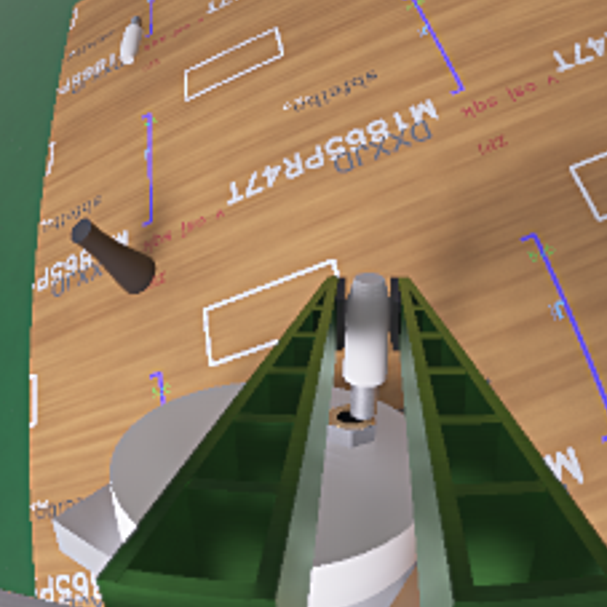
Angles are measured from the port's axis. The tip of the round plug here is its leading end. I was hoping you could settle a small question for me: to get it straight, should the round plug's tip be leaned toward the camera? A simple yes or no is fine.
Yes

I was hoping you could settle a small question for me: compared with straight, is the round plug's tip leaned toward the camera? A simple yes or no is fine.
No

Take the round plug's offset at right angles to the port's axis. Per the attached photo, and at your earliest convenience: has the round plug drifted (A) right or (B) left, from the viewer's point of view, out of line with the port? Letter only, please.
A

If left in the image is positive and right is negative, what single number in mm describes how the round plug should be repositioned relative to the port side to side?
+3.8 mm
